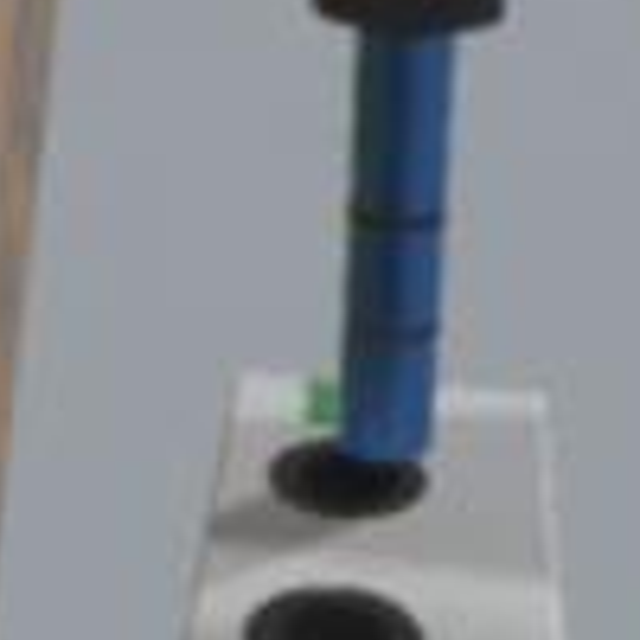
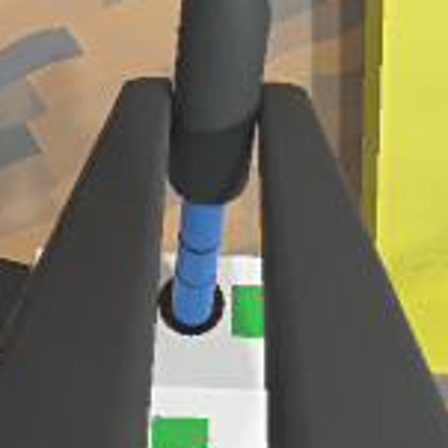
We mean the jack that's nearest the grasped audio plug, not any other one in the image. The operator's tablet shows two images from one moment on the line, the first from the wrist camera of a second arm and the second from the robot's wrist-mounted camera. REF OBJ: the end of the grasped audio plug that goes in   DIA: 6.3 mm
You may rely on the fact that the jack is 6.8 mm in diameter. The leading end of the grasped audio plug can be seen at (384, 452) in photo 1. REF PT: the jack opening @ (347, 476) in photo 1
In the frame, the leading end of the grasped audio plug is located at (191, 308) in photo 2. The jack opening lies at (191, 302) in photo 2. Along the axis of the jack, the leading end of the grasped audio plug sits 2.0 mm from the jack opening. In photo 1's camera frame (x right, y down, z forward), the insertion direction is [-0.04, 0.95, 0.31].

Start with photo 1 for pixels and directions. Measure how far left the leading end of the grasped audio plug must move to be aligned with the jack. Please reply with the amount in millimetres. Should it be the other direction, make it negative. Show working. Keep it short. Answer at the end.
Tip at (384, 452), jack at (347, 476)
Gap along the axis ≈ 2.0 mm
Pushed straight in, it lands at (382, 479)
Its miss has a component of 35.2 px right
Scale that way ≈ 15.32 px/mm
Offset = 35.2 / 15.32 = 2.3 mm
=> +2.3

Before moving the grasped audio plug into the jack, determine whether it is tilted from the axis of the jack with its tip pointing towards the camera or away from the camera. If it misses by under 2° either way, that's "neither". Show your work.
If it were straight, the grasped audio plug would be seen about 60° from end-on
It's seen about 63° from end-on
Its tail end leans 63 - 60 = 3° away from the camera, so its tip points towards the camera
=> towards
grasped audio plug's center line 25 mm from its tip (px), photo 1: (403, 85)
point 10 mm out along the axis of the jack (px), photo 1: (355, 339)
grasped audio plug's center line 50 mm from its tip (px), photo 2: (219, 64)
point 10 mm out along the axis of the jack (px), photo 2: (193, 259)
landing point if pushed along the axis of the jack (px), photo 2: (191, 317)
